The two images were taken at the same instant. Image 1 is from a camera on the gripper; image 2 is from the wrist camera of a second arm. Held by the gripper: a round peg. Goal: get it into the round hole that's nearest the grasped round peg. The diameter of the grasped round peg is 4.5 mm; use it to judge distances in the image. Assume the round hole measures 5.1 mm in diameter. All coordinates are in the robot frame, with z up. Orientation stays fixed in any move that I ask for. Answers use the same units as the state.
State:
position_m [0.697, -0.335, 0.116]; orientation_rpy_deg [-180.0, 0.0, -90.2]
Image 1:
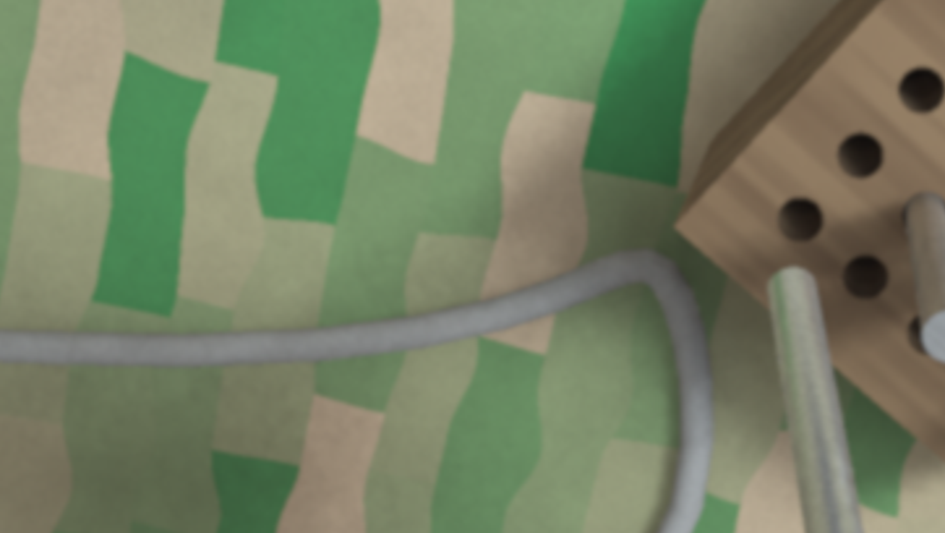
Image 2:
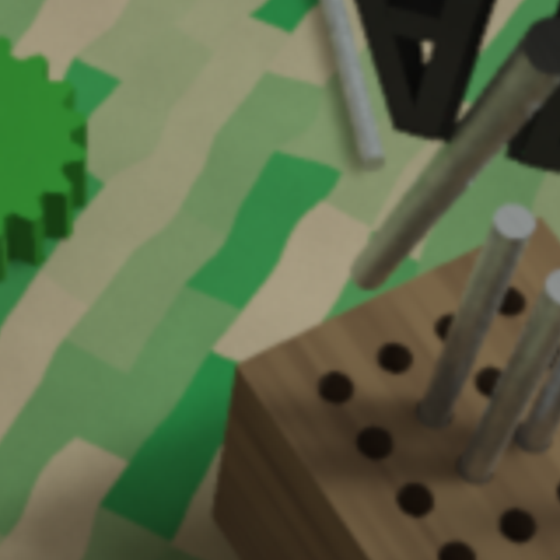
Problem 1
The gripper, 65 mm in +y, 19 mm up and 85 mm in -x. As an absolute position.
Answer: [0.612, -0.270, 0.135]
